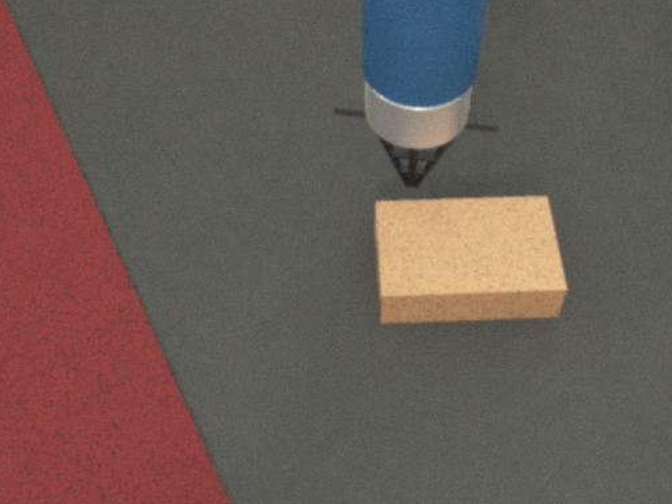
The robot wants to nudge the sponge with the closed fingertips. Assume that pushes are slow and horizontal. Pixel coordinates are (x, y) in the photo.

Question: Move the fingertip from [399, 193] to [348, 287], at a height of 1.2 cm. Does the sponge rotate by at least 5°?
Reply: Yes.
